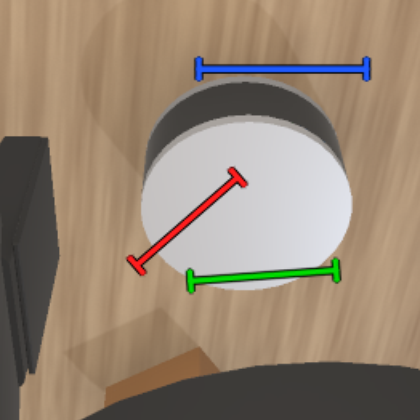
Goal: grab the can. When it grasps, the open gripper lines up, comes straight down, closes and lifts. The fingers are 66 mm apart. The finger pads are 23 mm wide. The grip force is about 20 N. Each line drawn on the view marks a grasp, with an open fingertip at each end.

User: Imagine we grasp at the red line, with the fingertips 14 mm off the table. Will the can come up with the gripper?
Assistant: No.
